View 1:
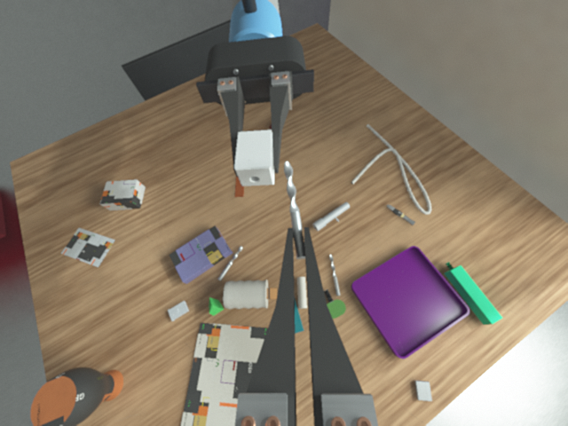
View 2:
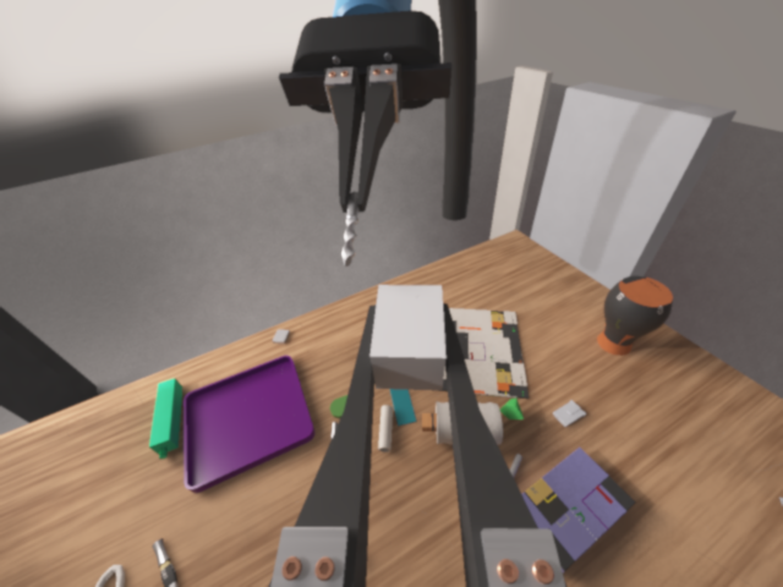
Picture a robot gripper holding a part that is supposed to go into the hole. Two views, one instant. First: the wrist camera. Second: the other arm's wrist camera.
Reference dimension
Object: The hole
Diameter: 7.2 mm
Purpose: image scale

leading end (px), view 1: (287, 163)
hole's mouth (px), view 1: (254, 179)
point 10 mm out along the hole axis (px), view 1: (254, 189)
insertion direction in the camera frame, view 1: [-0.01, -0.89, 0.46]
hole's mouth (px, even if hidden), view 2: (412, 305)
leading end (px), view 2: (348, 261)
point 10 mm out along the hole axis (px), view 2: (412, 290)
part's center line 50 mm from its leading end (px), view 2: (353, 210)
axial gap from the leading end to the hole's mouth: 4.8 mm
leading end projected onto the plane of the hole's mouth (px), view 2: (346, 268)
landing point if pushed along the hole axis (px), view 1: (287, 158)

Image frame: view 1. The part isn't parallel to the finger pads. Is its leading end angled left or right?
left

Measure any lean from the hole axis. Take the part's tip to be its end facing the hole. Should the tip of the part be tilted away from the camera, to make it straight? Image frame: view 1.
Yes

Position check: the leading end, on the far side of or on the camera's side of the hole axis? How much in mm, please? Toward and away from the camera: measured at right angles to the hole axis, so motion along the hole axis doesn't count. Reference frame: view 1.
camera's side, 27.5 mm

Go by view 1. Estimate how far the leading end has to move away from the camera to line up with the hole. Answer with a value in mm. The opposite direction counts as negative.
27.5

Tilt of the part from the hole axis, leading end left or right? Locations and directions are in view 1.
left

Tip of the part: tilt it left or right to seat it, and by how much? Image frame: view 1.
Right by 7°

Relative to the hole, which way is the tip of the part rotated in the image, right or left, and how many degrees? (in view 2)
Right, 5 degrees

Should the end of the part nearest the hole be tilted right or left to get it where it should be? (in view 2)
left
